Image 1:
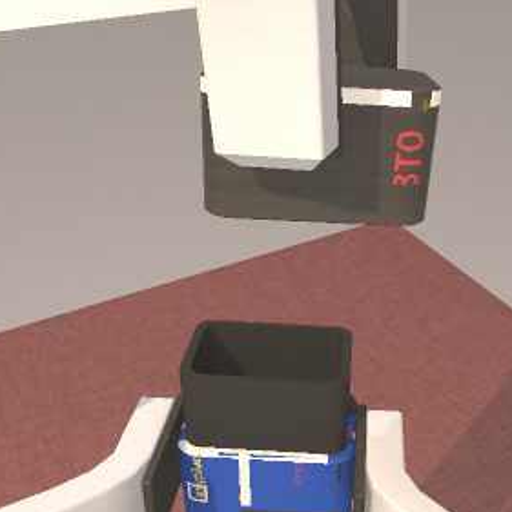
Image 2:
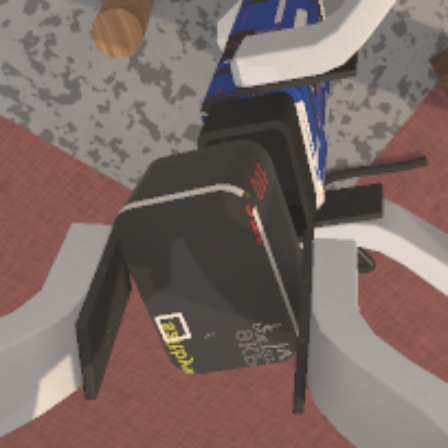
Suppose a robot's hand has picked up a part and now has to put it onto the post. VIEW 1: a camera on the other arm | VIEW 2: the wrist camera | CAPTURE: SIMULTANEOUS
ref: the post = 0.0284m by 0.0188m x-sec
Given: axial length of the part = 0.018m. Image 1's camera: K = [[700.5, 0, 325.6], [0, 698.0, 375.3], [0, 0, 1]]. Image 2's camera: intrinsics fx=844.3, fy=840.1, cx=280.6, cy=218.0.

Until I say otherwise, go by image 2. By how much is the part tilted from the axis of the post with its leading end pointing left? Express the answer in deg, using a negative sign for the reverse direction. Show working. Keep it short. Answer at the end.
Leading end at (230, 229)
10 mm back along its center line: (218, 261)
If it were straight, that would be at (222, 262)
The difference has a component of 4.5 px left
At about 6.3 px/mm, that's 4.5 / 6.3 = 0.7 mm
Its tail end leans asin(0.7 / 10) = 4° that way, so its leading end points right
So: -4
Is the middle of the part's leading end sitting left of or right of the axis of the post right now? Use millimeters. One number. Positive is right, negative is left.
-3.2
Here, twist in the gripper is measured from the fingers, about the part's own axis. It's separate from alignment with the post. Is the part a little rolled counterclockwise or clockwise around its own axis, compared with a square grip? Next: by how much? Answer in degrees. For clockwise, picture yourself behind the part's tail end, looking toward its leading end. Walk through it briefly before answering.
Across its leading end, its midline runs from (171, 241) to (291, 217)
Square in the fingers, that would run from (167, 223) to (294, 236)
So it's rolled about 19° counterclockwise
So: Counterclockwise, 19°
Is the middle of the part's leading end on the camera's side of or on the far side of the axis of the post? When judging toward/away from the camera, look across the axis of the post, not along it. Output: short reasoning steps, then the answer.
Image 2: leading end at (230, 229), post at (256, 189)
Image 1: leading end at (314, 199), post at (269, 350)
Let g be the gap along the axis, d the offset away from image 2's camera, and s the offset to the right in image 2
s ≈ -3.2 mm
In image 2 it looks 7.6 mm out along the axis: 0.49 g + 0.87 d + 0.02 s = 7.6
In image 1 it looks 22.7 mm out along the axis: 0.84 g + 0.28 d - 0.45 s = 22.7
Solving: g = 27.5 mm, d = -6.7 mm
So: Camera's side
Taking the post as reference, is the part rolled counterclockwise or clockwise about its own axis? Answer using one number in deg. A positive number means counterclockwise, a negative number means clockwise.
4
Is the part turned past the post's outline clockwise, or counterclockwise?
counterclockwise
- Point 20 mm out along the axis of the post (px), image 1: (267, 243)
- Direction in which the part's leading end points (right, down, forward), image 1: [-0.06, 0.86, 0.51]
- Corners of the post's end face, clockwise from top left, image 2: (193, 134), (287, 118), (316, 241), (229, 254)
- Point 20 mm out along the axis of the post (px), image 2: (246, 242)
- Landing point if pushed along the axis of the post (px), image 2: (247, 158)
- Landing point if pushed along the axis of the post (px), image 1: (311, 351)
